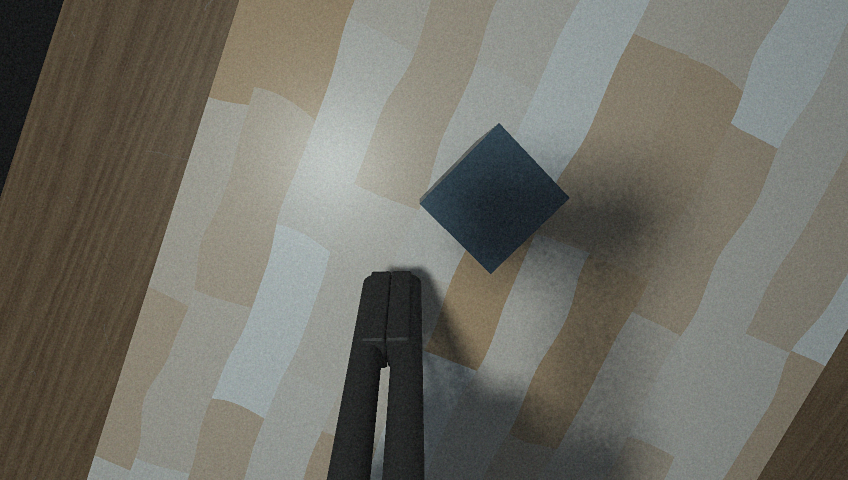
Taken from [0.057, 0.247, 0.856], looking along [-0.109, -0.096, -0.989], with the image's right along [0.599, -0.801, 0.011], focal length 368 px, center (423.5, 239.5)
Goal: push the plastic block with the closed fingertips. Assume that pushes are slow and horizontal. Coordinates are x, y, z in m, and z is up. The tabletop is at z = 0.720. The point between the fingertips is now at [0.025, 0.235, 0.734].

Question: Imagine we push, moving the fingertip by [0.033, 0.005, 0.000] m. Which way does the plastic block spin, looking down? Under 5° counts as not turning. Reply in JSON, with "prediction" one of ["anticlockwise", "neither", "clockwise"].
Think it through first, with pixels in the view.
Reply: The push goes from [392, 284] to [438, 196].
In the view, it goes mostly up.
The center of mass is at [482, 198].
The push's line passes left of the center of mass.
Pushing up, left of the center of mass, turns it clockwise.
Answer: {"prediction": "clockwise"}
